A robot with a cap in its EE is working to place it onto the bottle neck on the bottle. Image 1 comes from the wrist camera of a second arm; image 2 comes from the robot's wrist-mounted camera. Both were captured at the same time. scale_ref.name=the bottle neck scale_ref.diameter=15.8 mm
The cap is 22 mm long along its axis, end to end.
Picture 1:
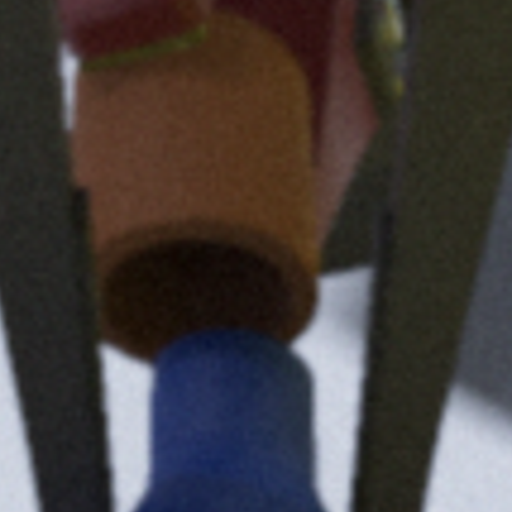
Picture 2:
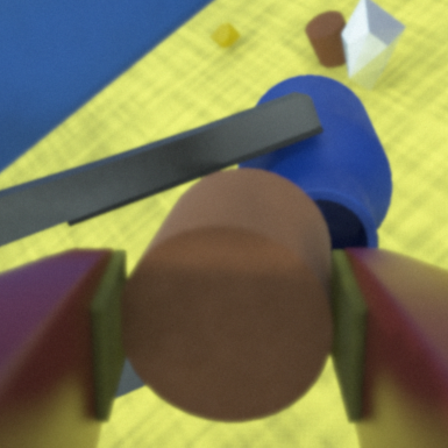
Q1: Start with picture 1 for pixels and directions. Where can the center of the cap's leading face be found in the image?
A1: [198, 303]
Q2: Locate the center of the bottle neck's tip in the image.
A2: [233, 381]
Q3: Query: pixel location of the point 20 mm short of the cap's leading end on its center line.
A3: [191, 121]
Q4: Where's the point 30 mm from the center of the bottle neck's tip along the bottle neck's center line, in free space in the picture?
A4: [235, 129]
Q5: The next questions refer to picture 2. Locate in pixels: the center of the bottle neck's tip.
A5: [318, 245]
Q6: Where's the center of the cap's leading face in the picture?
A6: [245, 248]
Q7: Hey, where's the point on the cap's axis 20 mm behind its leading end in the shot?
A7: [226, 318]
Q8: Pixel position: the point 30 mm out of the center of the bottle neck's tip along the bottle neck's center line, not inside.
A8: [330, 372]
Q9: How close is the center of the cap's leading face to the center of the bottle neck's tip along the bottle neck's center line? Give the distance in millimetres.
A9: 1 mm
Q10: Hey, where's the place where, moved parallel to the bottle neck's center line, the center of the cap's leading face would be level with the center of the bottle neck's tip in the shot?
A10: [246, 244]
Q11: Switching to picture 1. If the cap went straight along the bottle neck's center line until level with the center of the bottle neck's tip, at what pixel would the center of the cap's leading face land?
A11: [198, 317]
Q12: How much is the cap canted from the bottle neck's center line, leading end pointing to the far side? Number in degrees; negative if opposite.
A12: 2
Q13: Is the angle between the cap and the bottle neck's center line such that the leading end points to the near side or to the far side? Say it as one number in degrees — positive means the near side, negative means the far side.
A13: -2
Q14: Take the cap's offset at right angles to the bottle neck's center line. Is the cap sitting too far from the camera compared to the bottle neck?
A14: No
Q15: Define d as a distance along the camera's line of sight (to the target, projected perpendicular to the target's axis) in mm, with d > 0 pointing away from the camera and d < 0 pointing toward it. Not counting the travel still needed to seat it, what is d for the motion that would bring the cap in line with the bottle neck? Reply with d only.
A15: 9
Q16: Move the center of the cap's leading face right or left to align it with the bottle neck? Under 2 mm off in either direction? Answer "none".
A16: Right
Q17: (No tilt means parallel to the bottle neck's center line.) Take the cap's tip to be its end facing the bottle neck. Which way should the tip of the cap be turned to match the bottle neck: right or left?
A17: Left
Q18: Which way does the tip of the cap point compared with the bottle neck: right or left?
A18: Right
